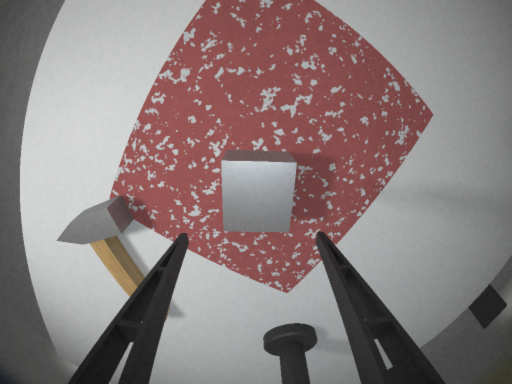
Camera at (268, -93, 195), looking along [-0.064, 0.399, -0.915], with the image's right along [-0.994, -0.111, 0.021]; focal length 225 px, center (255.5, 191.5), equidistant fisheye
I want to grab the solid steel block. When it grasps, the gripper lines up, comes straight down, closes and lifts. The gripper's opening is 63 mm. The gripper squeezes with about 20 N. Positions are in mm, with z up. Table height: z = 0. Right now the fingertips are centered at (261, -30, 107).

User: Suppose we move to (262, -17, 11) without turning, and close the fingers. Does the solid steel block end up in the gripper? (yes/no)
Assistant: no

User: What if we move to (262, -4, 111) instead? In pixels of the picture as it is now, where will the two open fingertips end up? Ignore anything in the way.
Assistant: (186, 279) and (302, 279)

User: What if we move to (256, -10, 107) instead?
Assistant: (198, 269) and (314, 267)
